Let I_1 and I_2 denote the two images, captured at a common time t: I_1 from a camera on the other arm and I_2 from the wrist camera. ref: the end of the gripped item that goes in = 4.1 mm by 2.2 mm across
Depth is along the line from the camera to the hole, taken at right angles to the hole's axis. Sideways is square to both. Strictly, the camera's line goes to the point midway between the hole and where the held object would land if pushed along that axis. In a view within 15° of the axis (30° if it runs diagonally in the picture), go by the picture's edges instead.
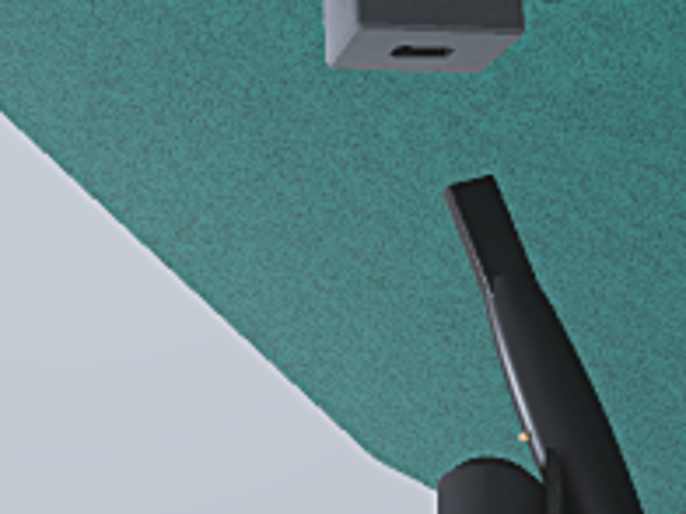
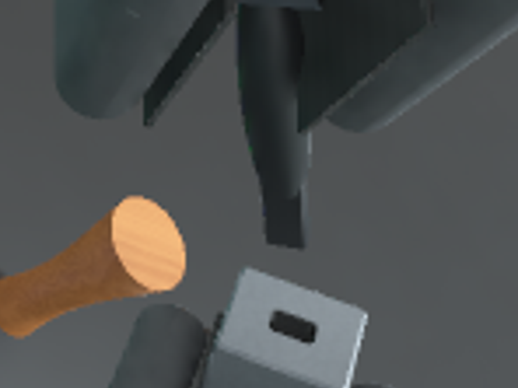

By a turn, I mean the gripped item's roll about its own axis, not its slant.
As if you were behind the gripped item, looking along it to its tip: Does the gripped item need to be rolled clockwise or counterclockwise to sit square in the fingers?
counterclockwise

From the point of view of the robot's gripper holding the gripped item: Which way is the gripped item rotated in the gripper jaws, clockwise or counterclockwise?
clockwise
